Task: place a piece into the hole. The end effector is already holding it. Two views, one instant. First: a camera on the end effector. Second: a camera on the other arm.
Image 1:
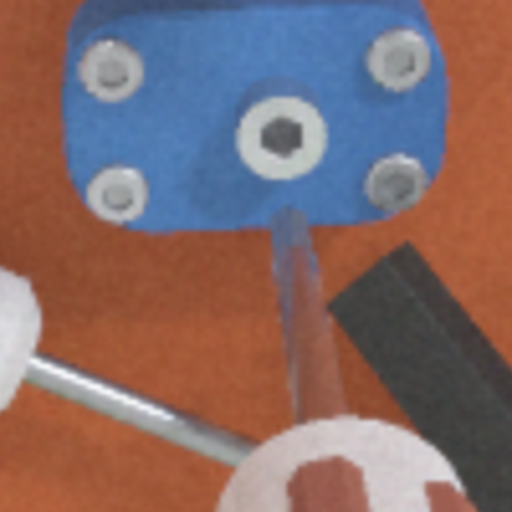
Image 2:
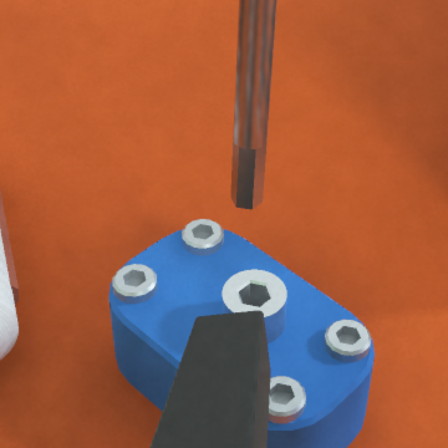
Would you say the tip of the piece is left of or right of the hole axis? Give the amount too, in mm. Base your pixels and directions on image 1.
Left, 0.8 mm
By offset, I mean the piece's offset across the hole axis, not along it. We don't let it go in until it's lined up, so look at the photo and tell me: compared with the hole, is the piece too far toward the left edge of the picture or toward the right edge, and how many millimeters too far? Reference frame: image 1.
Toward the left edge, 0.8 mm
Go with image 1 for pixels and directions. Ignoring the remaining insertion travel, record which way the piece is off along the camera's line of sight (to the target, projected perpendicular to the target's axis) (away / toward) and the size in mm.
Away, 1.3 mm
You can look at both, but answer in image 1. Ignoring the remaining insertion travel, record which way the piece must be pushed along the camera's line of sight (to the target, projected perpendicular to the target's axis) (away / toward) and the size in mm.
Toward, 1.3 mm
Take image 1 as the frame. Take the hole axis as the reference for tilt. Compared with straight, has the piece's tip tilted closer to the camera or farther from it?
Farther from the camera.
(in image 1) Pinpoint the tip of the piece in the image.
[288, 224]
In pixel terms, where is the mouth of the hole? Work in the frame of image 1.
[281, 138]
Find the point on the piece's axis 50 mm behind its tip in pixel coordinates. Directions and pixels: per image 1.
[332, 480]
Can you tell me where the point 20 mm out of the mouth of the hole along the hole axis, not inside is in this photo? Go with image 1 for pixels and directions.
[295, 218]
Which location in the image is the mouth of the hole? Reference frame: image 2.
[254, 293]
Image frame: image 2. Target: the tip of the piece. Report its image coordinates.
[246, 200]
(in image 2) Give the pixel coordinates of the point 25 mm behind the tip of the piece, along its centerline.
[256, 33]
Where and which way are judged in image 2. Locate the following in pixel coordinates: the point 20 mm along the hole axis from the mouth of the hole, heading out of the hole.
[257, 187]
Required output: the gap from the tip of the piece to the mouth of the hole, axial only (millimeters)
18.2 mm
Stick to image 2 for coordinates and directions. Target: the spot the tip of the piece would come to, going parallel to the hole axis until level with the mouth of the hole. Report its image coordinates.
[244, 296]
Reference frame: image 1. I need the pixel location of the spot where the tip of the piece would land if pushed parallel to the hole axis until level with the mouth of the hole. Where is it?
[276, 151]
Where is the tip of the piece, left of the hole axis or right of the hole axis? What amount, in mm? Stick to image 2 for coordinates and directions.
Left, 1.4 mm
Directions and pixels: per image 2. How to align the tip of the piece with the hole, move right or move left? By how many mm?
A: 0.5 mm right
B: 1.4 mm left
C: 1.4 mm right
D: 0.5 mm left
C
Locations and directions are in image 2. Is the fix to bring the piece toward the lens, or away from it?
Away from the lens, 0.6 mm.
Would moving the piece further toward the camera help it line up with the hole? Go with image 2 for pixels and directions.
No
